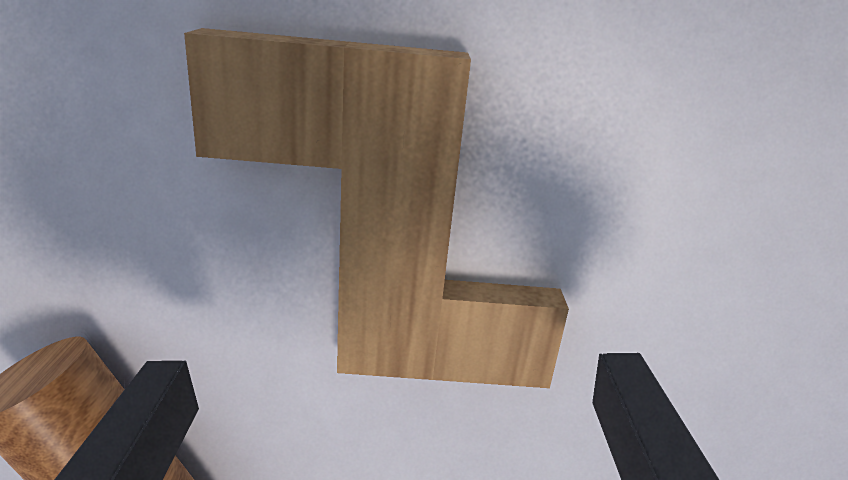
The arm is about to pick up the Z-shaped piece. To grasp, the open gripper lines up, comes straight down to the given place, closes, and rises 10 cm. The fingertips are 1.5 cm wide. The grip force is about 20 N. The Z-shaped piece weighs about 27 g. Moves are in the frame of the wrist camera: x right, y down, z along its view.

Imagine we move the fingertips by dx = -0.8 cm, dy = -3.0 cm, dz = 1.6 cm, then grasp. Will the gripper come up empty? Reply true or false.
false
